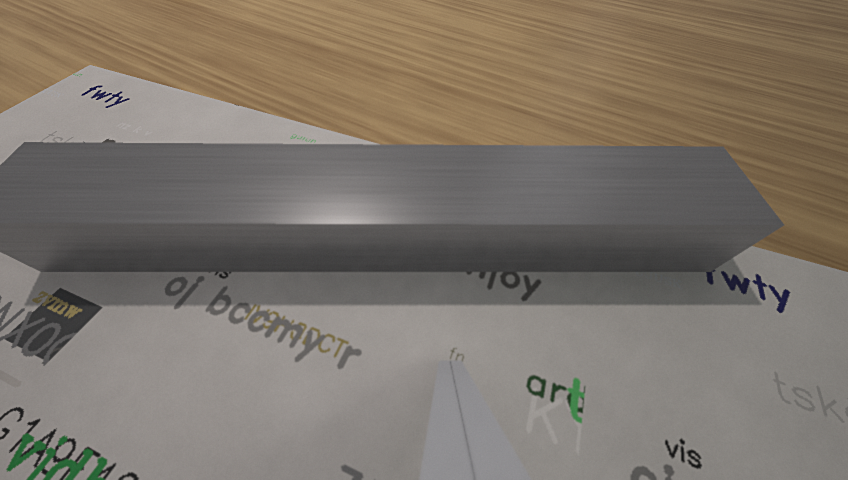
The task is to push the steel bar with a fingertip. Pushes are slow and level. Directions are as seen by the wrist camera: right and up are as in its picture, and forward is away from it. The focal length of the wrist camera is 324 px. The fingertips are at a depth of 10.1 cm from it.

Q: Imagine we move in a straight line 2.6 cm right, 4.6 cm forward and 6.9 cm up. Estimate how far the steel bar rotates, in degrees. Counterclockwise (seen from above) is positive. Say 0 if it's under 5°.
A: 21
